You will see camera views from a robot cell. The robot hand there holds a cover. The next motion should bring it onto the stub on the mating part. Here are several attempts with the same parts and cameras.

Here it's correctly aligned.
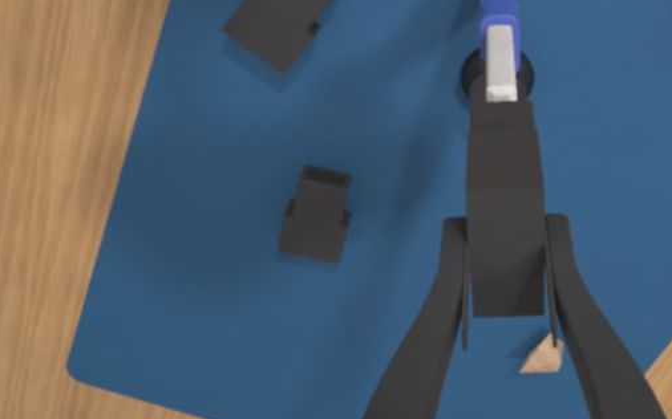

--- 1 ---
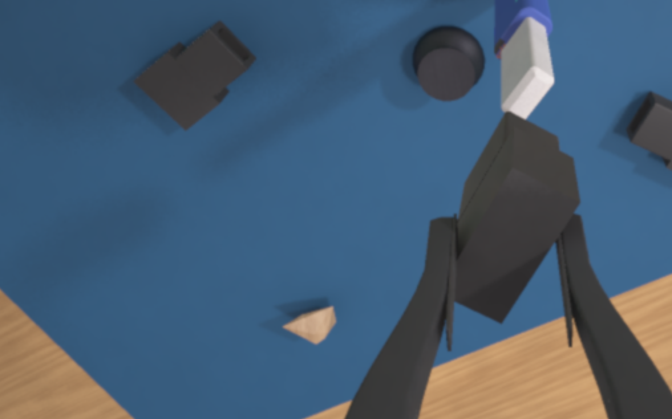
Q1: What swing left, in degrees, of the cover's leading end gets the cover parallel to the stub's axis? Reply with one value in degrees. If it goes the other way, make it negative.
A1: 1
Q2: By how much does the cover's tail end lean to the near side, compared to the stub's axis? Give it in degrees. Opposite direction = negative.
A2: 6
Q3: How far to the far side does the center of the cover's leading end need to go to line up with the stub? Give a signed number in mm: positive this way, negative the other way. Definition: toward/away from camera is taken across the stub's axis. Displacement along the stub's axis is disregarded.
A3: -6.8
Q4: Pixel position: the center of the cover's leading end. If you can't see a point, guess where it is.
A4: (510, 161)
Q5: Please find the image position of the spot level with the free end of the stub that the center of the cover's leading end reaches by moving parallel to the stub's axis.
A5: (509, 120)

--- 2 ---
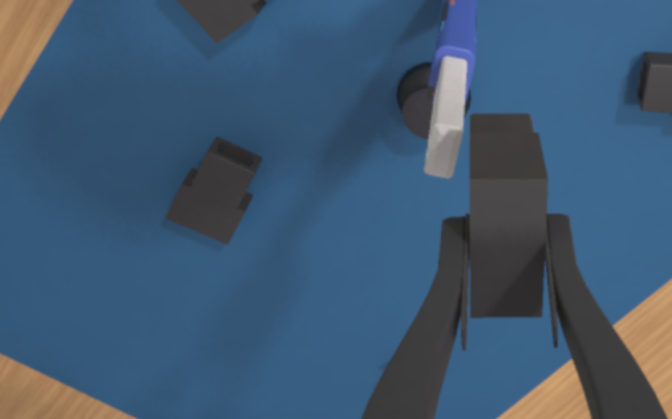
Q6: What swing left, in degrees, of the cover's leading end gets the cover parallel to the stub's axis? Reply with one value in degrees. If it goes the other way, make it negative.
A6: -1
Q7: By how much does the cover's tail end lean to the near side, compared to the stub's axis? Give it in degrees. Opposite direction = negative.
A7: 6
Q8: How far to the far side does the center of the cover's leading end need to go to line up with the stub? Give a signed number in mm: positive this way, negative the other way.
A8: 5.2
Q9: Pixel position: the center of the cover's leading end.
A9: (500, 156)
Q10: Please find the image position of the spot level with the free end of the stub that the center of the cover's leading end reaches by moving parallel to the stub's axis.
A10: (499, 140)

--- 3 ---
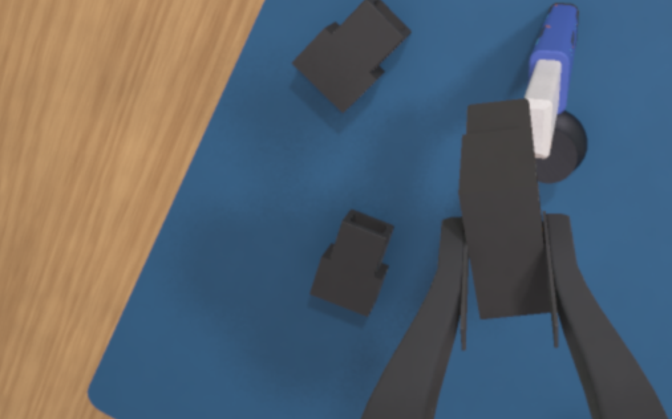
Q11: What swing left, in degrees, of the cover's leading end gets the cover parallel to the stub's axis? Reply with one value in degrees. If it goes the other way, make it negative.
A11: -10
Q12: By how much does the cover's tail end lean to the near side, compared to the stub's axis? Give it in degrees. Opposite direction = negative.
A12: -7
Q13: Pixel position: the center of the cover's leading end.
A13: (503, 142)
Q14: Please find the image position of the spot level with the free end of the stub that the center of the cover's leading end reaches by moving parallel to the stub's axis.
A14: (508, 129)

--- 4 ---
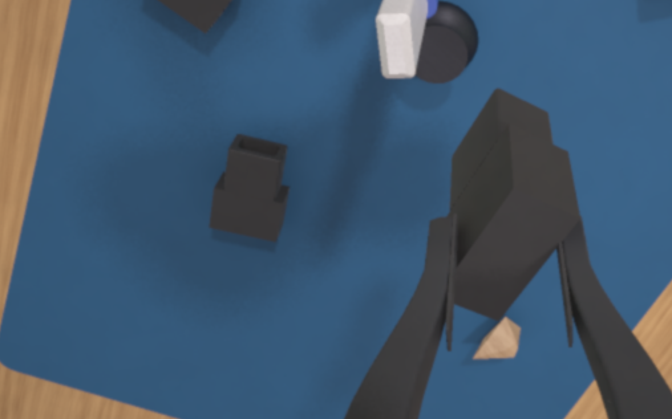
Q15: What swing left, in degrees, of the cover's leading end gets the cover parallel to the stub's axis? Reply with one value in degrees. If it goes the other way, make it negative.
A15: -1
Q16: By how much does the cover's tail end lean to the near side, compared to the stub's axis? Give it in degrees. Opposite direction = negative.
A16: -3
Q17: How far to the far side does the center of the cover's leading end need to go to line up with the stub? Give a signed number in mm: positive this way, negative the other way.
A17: -19.6
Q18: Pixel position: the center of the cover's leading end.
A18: (499, 135)
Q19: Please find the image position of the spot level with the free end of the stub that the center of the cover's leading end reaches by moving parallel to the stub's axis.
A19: (499, 133)

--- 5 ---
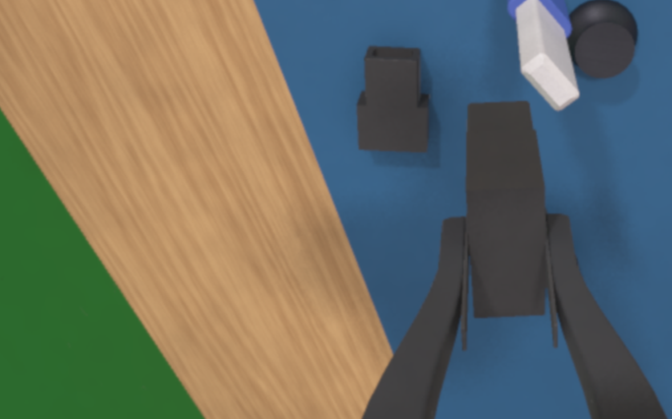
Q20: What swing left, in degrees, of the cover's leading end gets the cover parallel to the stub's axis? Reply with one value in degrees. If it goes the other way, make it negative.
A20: -1
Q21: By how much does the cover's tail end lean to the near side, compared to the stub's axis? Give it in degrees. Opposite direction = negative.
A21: 0
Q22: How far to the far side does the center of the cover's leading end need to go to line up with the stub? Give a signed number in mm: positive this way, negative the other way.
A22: -9.2
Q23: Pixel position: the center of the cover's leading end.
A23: (499, 143)
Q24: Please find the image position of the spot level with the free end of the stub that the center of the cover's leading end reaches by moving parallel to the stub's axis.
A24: (499, 121)

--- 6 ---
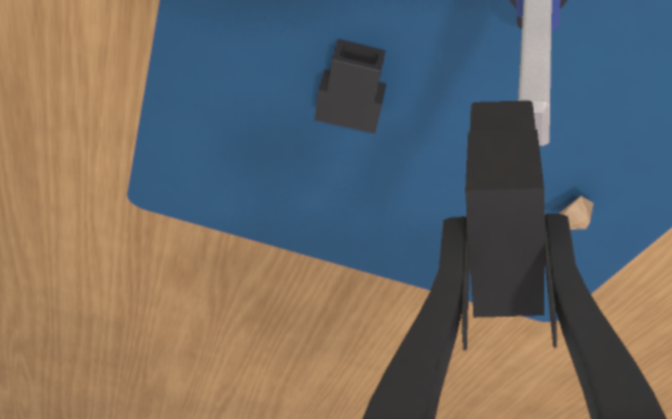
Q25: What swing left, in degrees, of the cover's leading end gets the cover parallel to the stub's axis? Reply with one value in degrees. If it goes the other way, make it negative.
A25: -3
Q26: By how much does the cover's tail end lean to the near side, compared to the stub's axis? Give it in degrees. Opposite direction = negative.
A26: 20
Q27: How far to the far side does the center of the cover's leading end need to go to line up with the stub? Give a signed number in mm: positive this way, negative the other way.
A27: -0.5
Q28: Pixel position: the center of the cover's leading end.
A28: (503, 142)
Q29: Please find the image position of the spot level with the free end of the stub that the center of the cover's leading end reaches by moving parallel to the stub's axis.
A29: (504, 129)

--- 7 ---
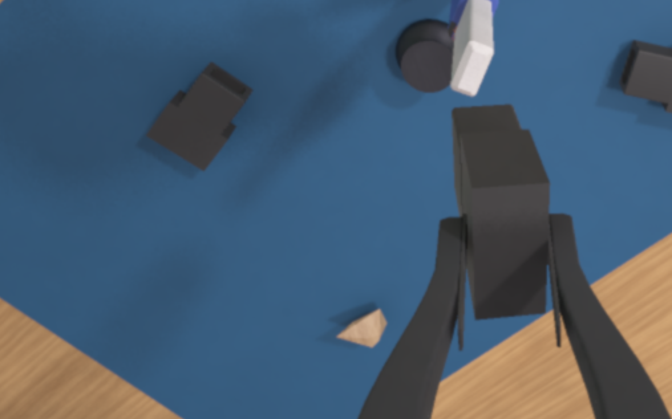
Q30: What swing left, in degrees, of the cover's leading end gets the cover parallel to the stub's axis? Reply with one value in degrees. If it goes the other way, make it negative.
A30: -7
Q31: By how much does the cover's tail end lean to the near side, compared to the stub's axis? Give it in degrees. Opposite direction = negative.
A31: 1
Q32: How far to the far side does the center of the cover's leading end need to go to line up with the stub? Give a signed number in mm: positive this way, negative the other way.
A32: -6.4
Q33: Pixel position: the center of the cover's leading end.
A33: (483, 148)
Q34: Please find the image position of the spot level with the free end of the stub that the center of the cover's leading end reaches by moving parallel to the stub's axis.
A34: (482, 91)
